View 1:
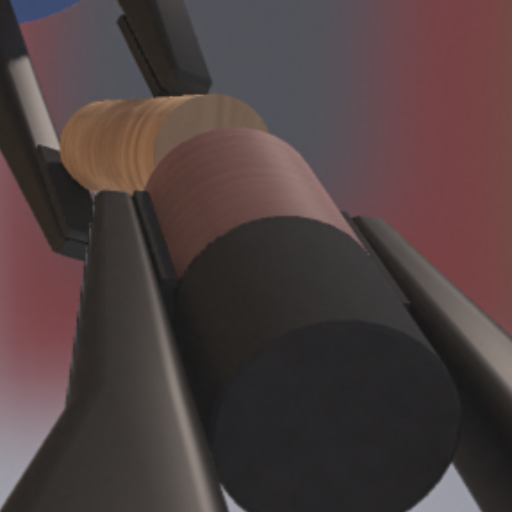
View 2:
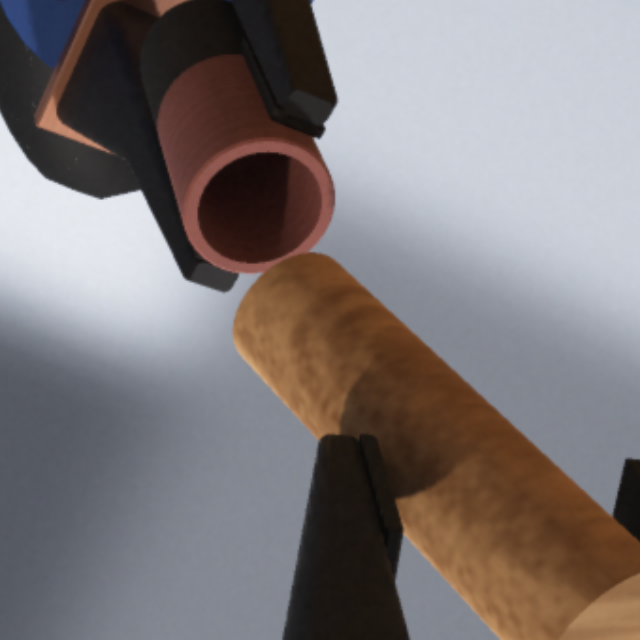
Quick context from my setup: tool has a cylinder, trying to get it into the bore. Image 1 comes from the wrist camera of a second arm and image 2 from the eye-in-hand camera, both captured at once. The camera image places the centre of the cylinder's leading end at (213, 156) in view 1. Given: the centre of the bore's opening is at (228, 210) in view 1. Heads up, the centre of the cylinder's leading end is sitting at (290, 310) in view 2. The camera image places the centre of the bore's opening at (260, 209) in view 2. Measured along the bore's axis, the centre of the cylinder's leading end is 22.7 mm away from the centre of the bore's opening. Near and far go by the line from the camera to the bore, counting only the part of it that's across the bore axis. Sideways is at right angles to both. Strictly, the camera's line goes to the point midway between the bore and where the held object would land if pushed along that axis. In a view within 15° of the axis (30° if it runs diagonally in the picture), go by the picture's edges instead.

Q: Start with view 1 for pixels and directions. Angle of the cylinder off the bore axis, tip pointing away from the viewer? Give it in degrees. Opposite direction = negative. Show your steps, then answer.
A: Tip at (213, 156)
50 mm back along its center line: (123, 149)
If it were straight, that would be at (165, 58)
The difference has a component of 57.3 px away from the viewer
At about 5.24 px/mm, that's 57.3 / 5.24 = 10.9 mm
Its tail end leans asin(10.9 / 50) = 13° that way, so its tip points toward the viewer
Answer: -13
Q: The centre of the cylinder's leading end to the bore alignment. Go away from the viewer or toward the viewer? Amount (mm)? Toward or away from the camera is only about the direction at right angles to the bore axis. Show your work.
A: View 1: tip at (213, 156), bore at (228, 210)
View 2: tip at (290, 310), bore at (260, 209)
Let g be the gap along the axis, d the offset away from view 1's camera, and s the offset to the right in view 1
s ≈ 1.4 mm
In view 1 it looks 7.9 mm out along the axis: 0.42 g - 0.91 d + 0.01 s = 7.9
In view 2 it looks 13.9 mm out along the axis: 0.53 g + 0.83 d + 0.16 s = 13.9
Solving: g = 22.9 mm, d = 1.9 mm
Answer: Toward, 1.9 mm
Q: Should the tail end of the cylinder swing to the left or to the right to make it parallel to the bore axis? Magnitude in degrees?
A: Right, 16°
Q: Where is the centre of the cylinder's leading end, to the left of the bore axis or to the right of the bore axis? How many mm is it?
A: Right, 1.4 mm
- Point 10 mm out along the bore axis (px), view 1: (214, 181)
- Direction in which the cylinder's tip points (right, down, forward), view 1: [0.12, 0.02, -0.99]
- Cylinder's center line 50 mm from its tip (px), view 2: (531, 553)
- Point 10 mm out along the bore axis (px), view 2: (273, 245)
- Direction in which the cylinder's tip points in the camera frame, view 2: [-0.48, -0.59, 0.64]
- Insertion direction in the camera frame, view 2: [-0.15, -0.63, 0.76]
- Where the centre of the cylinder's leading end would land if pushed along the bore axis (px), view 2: (258, 223)
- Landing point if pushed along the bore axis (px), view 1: (244, 218)
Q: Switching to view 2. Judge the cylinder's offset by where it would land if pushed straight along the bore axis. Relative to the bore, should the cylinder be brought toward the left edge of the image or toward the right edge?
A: It should be brought toward the right edge.
